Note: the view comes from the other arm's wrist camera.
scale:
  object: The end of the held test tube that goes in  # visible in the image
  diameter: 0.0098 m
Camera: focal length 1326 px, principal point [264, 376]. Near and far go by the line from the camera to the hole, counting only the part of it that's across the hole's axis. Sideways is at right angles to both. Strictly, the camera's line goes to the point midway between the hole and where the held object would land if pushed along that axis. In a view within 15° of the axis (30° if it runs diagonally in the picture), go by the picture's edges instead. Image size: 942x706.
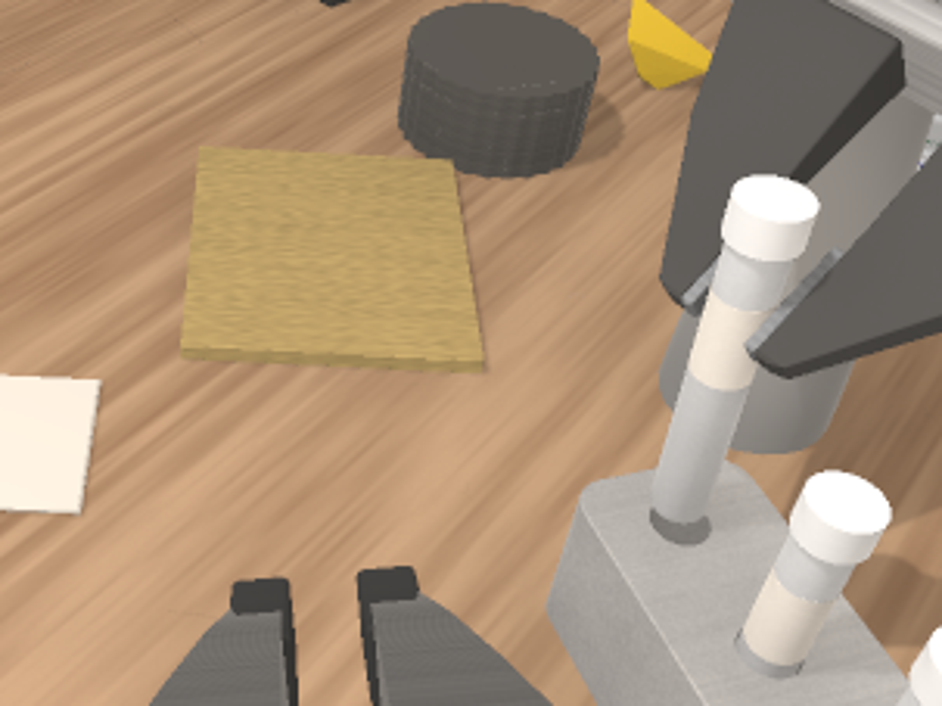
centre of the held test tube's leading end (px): [677, 504]
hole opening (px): [680, 522]
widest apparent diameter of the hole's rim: 64 px
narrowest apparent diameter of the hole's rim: 43 px
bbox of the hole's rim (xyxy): [649, 499, 711, 545]
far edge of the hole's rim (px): [687, 502]
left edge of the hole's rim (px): [650, 510]
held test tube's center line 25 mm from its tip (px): [711, 397]
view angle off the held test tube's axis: 45.7°
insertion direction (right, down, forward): [-0.05, 0.73, 0.68]
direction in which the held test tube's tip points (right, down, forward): [-0.01, 0.75, 0.67]
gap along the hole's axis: 2.6 mm
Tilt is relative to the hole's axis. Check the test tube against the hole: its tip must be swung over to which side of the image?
Left
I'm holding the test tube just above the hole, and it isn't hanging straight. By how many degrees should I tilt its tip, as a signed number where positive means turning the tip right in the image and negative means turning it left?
-2.6°
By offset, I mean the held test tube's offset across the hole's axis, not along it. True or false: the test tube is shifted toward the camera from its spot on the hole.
False
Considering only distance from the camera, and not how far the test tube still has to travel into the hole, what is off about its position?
It is too far from the camera
